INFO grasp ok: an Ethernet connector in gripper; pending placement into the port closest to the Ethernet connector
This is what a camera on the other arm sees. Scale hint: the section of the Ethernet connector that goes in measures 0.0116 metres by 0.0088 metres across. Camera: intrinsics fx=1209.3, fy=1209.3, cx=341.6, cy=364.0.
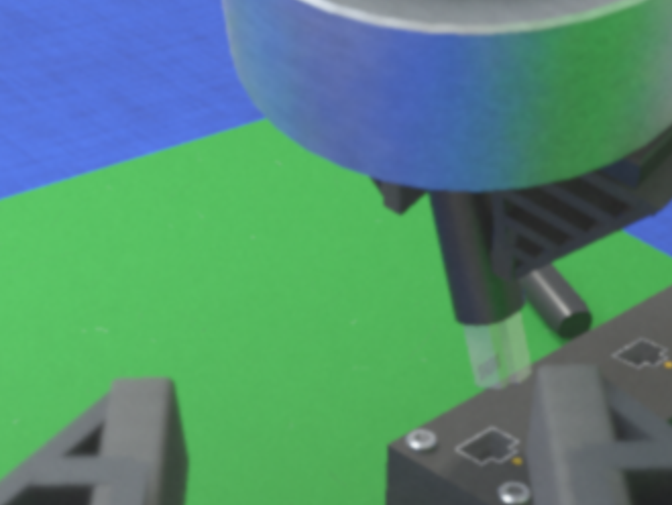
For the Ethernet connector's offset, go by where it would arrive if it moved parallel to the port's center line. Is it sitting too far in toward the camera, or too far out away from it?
Too far in toward the camera
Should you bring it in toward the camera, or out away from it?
Out away from it
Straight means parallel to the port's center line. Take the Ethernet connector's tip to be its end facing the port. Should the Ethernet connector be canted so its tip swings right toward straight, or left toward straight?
Left
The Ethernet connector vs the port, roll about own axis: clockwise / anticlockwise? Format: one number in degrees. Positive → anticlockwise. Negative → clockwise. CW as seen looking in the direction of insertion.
6
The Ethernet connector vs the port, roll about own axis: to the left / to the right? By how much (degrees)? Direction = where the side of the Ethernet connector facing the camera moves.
Right, 6°
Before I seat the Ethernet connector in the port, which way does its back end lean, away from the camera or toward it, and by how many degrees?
Away from the camera, by 8 degrees.
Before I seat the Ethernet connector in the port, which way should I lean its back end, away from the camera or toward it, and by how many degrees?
Toward the camera, by 8 degrees.
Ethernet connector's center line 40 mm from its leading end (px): [467, 200]
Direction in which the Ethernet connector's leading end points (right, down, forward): [0.23, 0.91, 0.34]
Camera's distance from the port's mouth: 27.6 cm
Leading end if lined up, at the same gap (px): [493, 371]
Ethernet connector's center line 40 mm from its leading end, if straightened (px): [520, 206]
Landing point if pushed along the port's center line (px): [496, 451]
